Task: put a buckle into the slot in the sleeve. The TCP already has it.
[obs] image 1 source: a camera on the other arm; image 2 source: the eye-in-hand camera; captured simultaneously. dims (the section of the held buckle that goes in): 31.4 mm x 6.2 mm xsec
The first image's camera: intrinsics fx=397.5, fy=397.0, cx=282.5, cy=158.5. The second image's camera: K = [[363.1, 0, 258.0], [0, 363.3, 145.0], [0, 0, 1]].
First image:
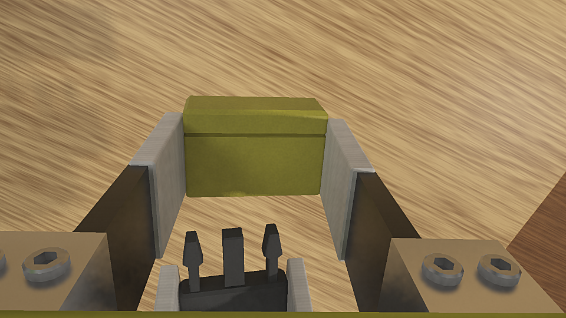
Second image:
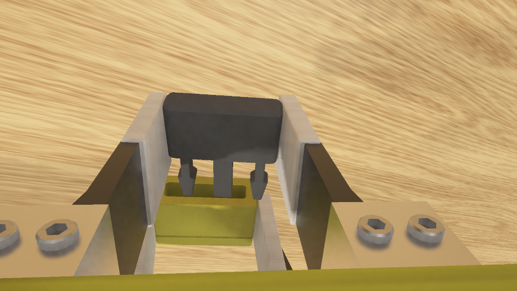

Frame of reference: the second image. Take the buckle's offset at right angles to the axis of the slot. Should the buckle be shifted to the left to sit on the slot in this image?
Yes
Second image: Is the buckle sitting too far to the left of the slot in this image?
No
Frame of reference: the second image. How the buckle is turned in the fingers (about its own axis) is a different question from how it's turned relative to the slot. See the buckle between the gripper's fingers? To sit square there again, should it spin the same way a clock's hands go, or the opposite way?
It should spin the opposite way to a clock's hands, by 5°.
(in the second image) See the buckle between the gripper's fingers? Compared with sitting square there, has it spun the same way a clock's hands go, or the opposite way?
It has spun the same way as a clock's hands, by 5°.
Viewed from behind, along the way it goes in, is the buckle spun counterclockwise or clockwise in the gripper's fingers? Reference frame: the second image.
clockwise
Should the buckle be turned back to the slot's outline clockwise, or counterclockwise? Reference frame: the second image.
counterclockwise
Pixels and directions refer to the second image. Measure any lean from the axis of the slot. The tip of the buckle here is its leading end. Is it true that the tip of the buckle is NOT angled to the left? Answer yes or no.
yes
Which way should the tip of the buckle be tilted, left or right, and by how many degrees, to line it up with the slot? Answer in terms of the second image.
Left, 2 degrees
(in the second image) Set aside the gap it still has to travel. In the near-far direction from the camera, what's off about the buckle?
It's too near the camera.
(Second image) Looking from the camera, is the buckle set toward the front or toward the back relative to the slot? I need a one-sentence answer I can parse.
It is set toward the front.
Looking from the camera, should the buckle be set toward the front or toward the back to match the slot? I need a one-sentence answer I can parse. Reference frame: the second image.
It should be set toward the back.
